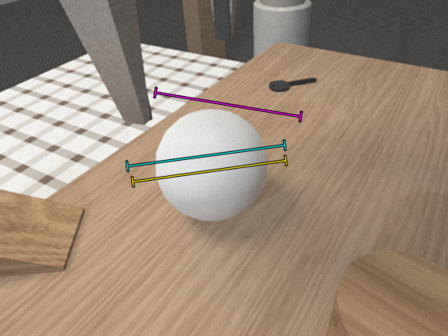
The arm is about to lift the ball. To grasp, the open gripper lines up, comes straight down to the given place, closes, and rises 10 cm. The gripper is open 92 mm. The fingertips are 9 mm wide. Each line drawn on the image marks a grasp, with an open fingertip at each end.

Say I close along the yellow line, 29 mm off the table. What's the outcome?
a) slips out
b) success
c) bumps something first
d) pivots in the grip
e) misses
b
